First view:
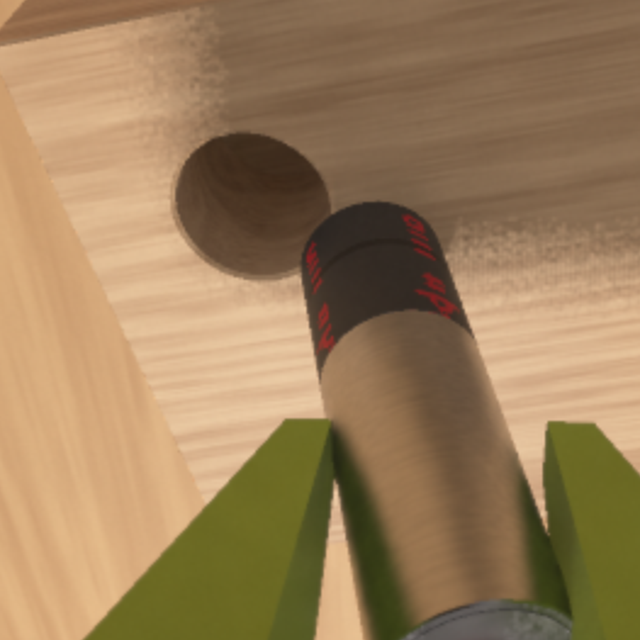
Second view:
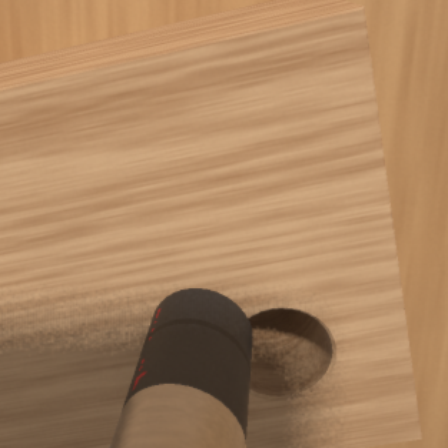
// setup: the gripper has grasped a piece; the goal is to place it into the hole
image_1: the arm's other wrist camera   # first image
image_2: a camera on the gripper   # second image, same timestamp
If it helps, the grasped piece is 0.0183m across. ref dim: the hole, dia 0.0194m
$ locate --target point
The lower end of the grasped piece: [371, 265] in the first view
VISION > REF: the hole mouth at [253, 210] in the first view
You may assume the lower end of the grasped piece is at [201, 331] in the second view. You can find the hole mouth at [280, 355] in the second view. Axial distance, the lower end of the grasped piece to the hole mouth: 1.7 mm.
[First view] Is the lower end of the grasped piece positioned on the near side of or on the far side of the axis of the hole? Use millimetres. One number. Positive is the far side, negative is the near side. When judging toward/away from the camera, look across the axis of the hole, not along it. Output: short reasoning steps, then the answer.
The first view: tip at [371, 265], hole at [253, 210]
The second view: tip at [201, 331], hole at [280, 355]
Let g be the gap along the axis, d the offset away from the first view's camera, and s the offset to the right in the first view
s ≈ 15.8 mm
In the first view it looks 1.9 mm out along the axis: 0.5 g + 0.86 d - 0.1 s = 1.9
In the second view it looks -6.8 mm out along the axis: 0.64 g - 0.68 d - 0.37 s = -6.8
Solving: g = 1.7 mm, d = 3.0 mm
Final answer: 3.0
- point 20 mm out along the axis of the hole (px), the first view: [228, 298]
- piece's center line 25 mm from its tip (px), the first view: [403, 383]
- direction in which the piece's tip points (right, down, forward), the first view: [-0.18, -0.68, 0.71]
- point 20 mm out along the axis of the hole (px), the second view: [306, 443]
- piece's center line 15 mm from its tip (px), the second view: [190, 390]
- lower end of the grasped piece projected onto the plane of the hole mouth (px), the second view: [200, 325]
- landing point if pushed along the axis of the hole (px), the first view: [372, 258]
